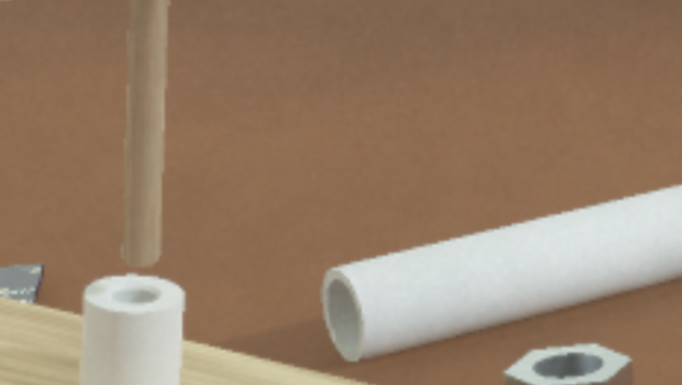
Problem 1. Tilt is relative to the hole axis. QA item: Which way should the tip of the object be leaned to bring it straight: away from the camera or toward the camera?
The tip should be leaned 12° toward the camera.
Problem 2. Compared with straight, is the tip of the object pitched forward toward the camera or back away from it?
The tip is pitched back away from the camera.
